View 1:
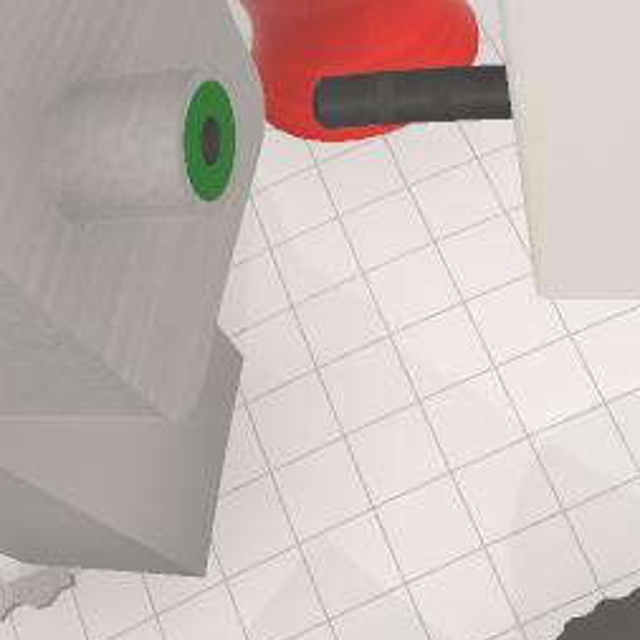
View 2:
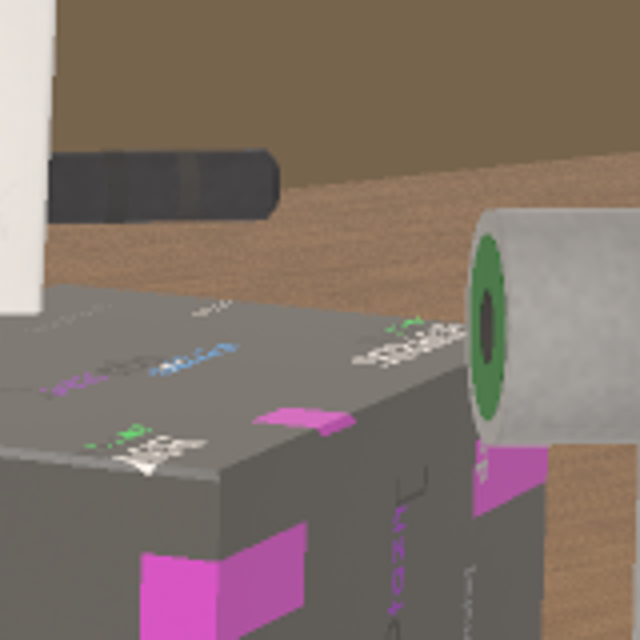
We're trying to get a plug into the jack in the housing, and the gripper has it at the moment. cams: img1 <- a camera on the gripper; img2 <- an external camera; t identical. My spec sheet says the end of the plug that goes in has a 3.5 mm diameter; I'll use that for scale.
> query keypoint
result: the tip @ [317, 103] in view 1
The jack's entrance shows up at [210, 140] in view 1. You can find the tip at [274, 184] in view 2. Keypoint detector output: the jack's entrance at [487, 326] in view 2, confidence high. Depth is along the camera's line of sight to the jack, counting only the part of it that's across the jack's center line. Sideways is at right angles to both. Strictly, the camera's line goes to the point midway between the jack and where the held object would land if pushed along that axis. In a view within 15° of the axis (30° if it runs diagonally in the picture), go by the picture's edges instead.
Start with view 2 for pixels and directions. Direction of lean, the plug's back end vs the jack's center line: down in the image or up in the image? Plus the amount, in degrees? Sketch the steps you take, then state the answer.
Tip at [274, 184]
10 mm back along its center line: [75, 187]
If it were straight, that would be at [72, 185]
The difference has a component of 3.0 px down in the image
At about 20.83 px/mm, that's 3.0 / 20.83 = 0.1 mm
Its back end leans asin(0.1 / 10) = 1° that way, so its tip points up in the image
Answer: down, 1 degree
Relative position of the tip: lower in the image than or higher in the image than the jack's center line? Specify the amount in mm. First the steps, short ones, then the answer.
Tip at [274, 184], jack at [487, 326]
Gap along the axis ≈ 10.5 mm
Pushed straight in, it lands at [482, 183]
Its miss has a component of 143.0 px up in the image
Scale that way ≈ 20.58 px/mm
Offset = 143.0 / 20.58 = 6.9 mm
Answer: higher, 6.9 mm
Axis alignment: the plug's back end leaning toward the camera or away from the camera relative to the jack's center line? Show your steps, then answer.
If it were straight, the plug would be seen about 81° from end-on
It's seen about 77° from end-on
Its back end leans 81 - 77 = 4° toward the camera, so its tip points away from the camera
Answer: toward
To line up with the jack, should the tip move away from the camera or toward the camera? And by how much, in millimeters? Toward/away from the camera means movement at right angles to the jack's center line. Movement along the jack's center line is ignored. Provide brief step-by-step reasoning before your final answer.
View 2: tip at [274, 184], jack at [487, 326]
View 1: tip at [317, 103], jack at [210, 140]
Let g be the gap along the axis, d the offset away from view 2's camera, and s the offset downward in view 2
s ≈ -7.0 mm
In view 2 it looks 10.5 mm out along the axis: 0.98 g + 0.2 d = 10.5
In view 1 it looks -2.1 mm across the axis (down is positive): 0.89 d + 0.46 s = -2.1
Solving: g = 10.5 mm, d = 1.3 mm
Answer: toward, 1.3 mm
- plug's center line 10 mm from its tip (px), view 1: [475, 92]
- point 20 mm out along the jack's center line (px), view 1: [481, 135]
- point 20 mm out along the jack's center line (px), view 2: [83, 330]
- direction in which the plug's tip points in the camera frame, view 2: [0.95, 0.04, 0.30]
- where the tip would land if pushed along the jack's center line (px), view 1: [169, 113]
